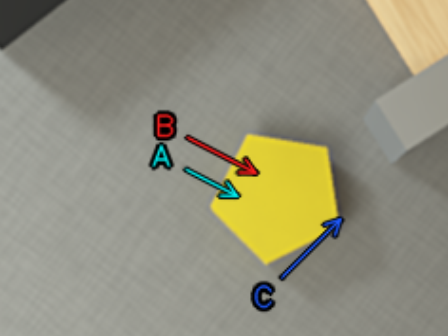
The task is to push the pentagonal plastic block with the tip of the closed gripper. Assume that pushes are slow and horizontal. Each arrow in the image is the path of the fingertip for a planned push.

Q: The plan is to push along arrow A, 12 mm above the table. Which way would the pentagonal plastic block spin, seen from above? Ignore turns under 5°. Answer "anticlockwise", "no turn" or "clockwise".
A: anticlockwise
